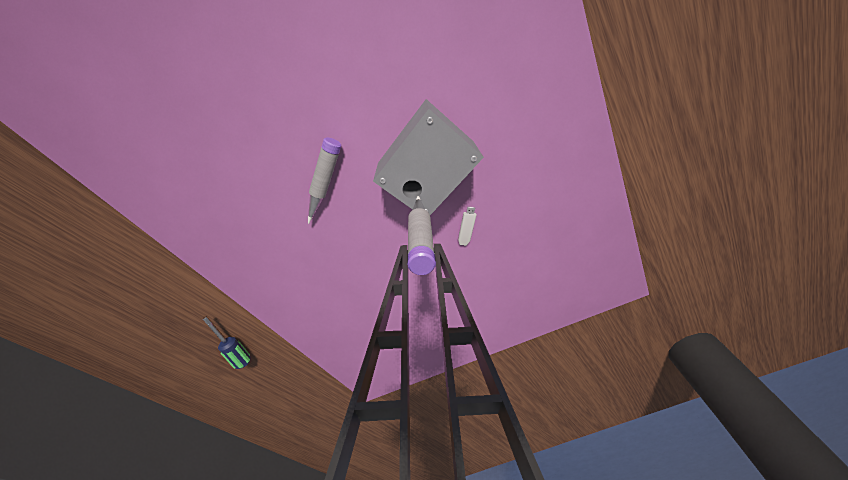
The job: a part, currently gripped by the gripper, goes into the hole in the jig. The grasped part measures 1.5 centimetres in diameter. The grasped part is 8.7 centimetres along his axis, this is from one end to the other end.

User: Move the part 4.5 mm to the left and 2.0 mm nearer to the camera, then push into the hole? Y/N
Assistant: Yes. It's already straight, so go ahead.
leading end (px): (418, 197)
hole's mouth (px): (412, 189)
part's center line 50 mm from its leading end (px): (419, 230)
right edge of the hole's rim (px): (422, 189)
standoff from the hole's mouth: 10.1 mm
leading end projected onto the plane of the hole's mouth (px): (417, 191)
